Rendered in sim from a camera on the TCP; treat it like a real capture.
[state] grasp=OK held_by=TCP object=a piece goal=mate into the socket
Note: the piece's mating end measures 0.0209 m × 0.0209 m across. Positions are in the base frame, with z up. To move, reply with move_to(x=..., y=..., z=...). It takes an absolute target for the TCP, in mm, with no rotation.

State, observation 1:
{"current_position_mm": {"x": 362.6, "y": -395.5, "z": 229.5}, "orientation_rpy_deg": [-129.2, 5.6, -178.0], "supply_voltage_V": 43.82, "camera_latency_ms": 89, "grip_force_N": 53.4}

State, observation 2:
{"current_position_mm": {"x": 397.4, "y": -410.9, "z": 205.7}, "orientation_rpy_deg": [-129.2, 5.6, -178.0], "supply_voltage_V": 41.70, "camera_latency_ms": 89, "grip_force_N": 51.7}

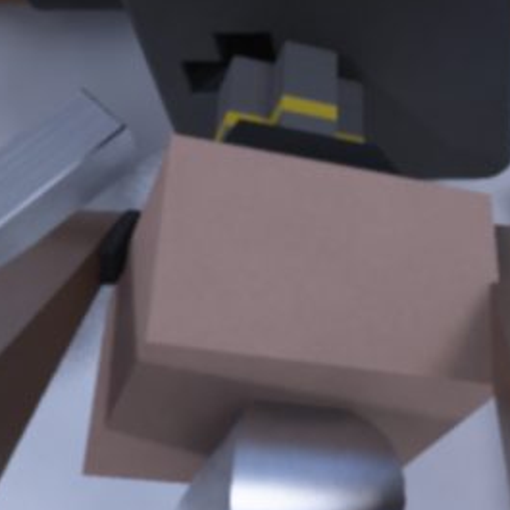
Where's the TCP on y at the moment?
-410.9 mm
